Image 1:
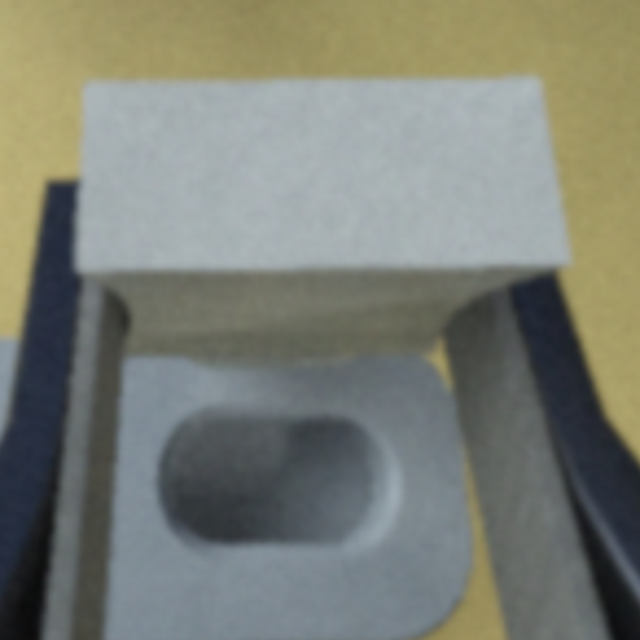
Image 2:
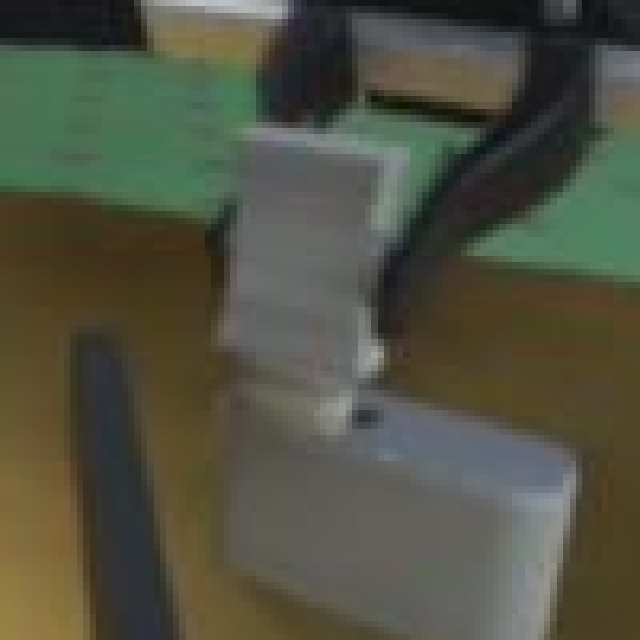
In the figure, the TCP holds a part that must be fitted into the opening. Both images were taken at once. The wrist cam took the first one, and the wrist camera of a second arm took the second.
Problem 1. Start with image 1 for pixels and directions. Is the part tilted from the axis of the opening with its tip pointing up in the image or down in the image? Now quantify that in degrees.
0°
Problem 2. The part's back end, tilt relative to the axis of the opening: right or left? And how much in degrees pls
Right, 1°
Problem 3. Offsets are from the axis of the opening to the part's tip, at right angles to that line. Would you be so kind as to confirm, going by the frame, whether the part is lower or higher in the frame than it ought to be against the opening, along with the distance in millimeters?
Higher, 11.7 mm
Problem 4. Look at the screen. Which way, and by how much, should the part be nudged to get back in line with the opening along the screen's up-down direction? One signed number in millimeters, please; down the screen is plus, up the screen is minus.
+11.7 mm
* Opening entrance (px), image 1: (279, 479)
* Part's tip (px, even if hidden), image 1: (266, 311)
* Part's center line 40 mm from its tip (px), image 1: (315, 177)
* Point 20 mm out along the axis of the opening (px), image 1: (296, 469)
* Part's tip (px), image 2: (292, 415)
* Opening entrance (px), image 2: (319, 403)
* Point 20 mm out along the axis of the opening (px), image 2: (334, 282)
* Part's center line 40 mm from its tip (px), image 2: (317, 150)
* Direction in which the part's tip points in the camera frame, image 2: [-0.02, 0.95, 0.32]
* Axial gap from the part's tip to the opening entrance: 2.5 mm
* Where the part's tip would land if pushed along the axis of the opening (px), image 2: (290, 430)
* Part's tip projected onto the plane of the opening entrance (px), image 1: (265, 316)
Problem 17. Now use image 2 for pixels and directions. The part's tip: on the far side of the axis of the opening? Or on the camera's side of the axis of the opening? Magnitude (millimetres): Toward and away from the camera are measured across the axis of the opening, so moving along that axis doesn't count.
Camera's side, 11.1 mm
